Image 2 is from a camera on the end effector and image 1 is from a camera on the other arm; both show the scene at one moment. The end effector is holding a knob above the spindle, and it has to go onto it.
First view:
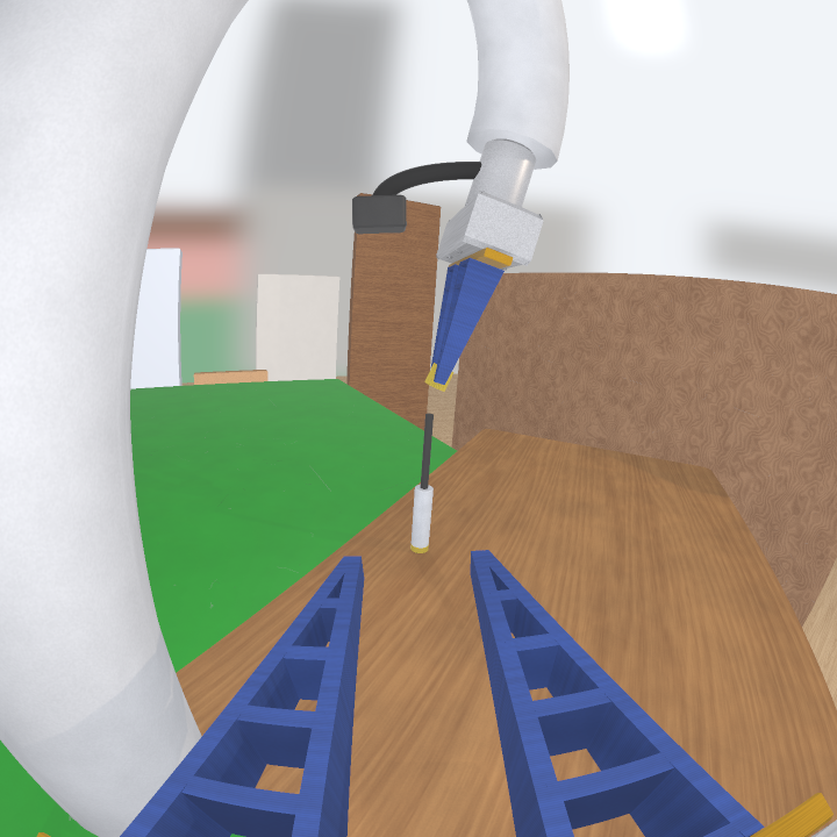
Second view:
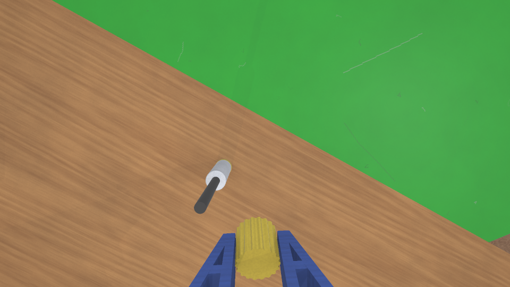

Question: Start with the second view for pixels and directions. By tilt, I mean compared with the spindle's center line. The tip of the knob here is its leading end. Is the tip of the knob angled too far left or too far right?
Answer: Too far left
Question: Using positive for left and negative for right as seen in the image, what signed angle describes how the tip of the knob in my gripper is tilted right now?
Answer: 7°
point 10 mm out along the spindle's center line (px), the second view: (195, 215)
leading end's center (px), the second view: (255, 232)
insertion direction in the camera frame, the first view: [-0.06, 0.96, 0.26]
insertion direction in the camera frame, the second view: [-0.02, -0.08, 1.00]
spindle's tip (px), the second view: (200, 207)
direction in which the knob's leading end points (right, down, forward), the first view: [-0.43, 0.89, 0.17]
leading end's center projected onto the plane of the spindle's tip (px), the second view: (255, 218)
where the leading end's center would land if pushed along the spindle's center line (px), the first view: (433, 406)
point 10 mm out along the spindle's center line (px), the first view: (430, 400)
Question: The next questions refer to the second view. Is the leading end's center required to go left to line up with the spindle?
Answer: yes
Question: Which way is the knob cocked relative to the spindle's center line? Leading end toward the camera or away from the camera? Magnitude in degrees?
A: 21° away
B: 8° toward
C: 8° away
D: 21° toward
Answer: D
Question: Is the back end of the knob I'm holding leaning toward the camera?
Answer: No.
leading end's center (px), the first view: (434, 386)
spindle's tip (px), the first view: (429, 414)
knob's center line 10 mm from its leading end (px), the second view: (257, 251)
